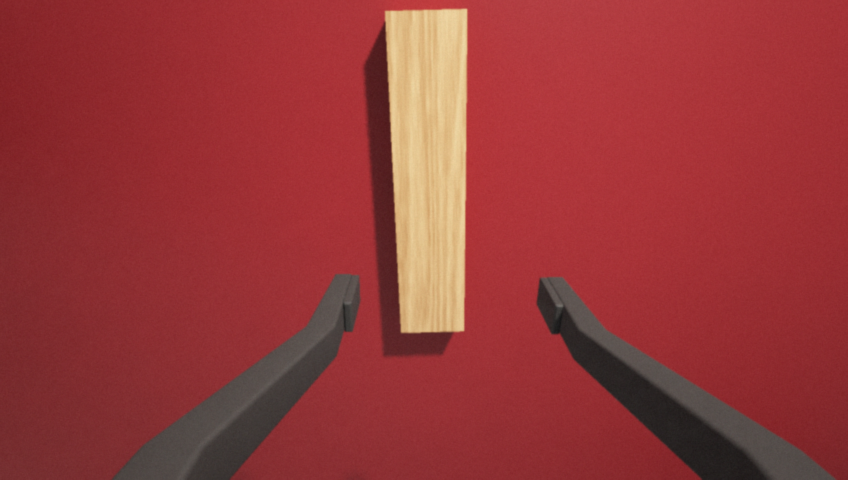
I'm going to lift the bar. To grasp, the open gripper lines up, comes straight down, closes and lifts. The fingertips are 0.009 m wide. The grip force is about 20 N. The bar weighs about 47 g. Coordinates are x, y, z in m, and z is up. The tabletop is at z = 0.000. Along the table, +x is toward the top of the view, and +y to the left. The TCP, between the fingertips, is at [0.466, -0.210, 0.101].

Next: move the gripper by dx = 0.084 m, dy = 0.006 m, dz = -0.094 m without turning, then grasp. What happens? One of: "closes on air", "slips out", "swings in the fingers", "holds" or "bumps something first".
holds

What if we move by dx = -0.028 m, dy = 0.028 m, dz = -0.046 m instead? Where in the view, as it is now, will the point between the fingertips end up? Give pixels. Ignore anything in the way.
[376, 298]

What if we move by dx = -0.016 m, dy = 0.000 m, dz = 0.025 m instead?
[453, 385]
